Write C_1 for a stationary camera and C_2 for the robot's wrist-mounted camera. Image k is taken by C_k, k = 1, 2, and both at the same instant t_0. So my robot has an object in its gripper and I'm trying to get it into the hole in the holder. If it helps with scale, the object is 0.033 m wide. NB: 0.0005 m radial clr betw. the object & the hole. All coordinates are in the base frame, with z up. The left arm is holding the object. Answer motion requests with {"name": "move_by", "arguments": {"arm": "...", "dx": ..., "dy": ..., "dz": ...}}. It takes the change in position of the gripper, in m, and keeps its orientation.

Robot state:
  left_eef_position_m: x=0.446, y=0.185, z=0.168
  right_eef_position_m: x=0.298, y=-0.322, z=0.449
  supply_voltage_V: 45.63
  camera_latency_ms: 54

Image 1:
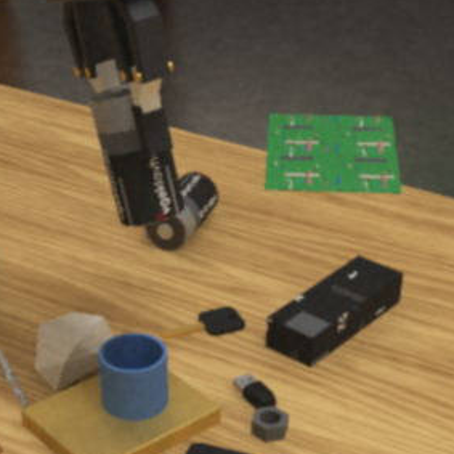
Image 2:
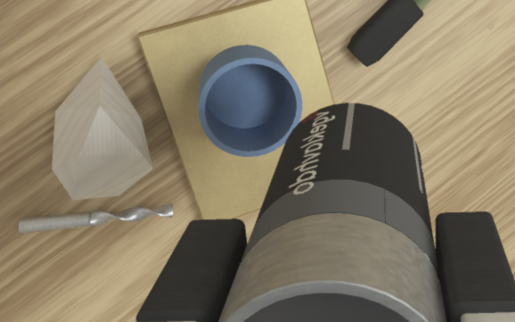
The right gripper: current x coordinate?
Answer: 0.298 m
